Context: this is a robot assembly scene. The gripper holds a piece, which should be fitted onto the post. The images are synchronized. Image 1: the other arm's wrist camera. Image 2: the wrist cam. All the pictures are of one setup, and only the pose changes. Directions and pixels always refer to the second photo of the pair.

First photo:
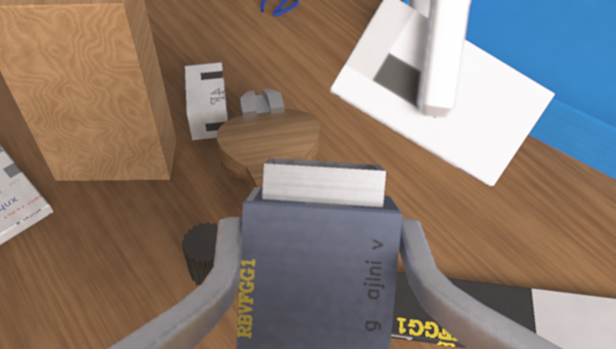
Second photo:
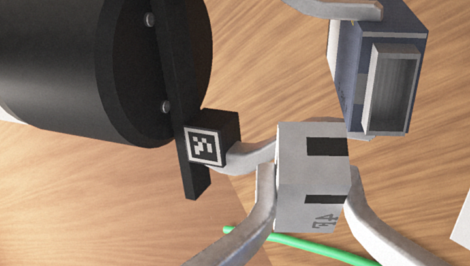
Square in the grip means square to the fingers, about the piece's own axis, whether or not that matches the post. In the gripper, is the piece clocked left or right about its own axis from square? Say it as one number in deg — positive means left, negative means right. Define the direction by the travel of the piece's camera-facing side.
0
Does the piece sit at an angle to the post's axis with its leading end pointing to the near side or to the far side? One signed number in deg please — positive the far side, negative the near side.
-26
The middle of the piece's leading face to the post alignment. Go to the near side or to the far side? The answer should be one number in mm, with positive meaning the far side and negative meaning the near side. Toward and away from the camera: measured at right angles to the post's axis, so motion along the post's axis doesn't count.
-5
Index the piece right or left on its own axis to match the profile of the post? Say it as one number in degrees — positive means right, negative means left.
0
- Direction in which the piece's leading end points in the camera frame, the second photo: [0.00, -0.85, 0.53]

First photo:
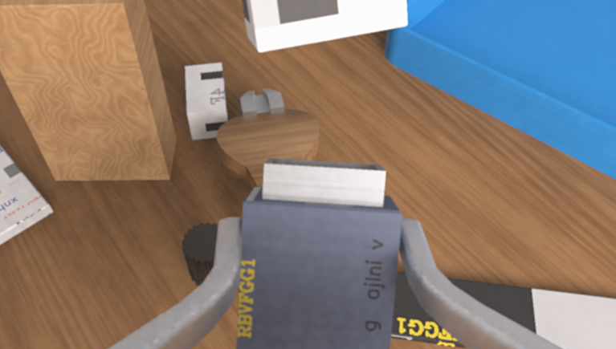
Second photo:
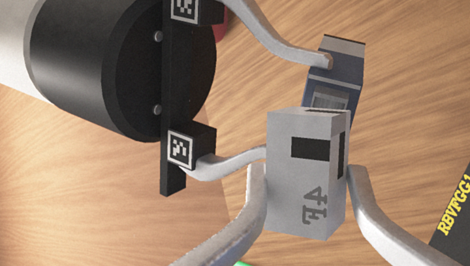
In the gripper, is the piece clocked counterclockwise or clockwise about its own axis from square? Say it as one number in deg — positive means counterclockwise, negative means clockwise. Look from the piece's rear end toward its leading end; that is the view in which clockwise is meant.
0
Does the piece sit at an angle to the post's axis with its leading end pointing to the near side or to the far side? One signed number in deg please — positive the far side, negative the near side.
+11
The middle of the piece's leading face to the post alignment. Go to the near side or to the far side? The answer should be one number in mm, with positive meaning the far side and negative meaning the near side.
+2
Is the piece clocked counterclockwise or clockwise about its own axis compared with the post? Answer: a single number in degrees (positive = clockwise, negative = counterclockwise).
-13
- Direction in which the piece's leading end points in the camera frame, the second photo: [0.42, -0.14, 0.90]

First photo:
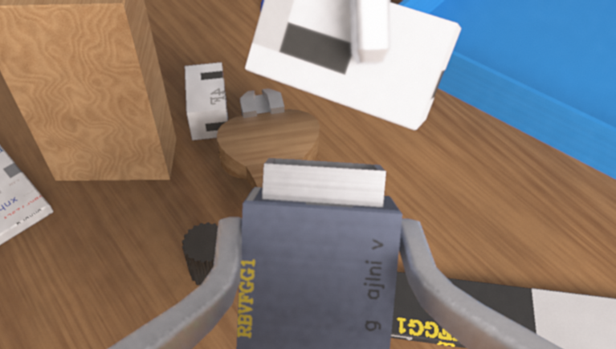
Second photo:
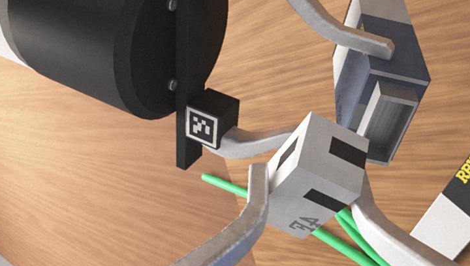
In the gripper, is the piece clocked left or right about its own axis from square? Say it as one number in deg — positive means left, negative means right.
-21
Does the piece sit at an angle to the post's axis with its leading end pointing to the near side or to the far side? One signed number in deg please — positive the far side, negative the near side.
-11
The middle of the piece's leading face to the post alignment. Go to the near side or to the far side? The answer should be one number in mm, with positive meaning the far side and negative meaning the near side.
+7
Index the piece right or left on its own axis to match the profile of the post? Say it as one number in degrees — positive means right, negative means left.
-14
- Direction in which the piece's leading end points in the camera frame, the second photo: [0.25, -0.76, 0.60]

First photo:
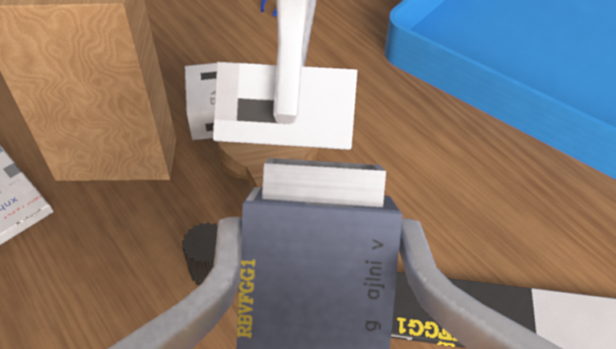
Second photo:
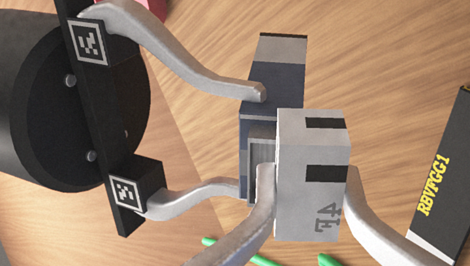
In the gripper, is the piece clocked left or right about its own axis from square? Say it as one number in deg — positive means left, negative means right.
0
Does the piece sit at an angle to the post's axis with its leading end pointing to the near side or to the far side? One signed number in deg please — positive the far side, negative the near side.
0
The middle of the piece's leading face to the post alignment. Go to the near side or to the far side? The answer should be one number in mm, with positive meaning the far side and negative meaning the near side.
+11
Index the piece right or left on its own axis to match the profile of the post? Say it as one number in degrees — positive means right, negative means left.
0
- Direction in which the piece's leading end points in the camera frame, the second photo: [0.00, -0.54, 0.84]
